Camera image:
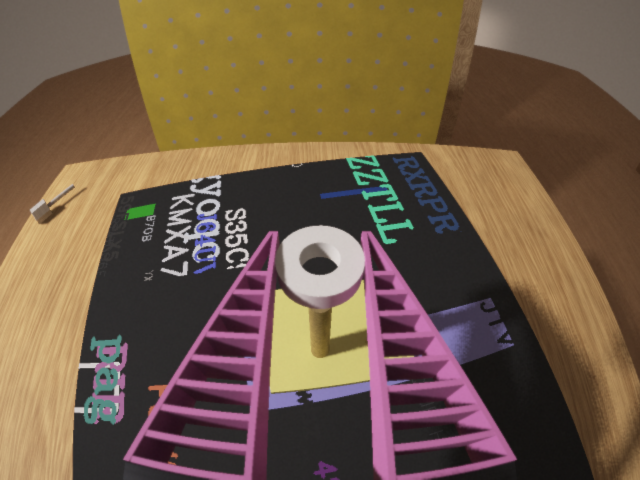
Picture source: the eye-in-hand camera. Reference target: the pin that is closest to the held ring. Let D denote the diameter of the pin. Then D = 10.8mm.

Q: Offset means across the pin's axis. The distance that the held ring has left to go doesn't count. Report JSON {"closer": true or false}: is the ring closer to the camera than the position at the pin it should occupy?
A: {"closer": true}

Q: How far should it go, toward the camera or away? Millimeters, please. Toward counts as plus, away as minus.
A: -5.9 mm
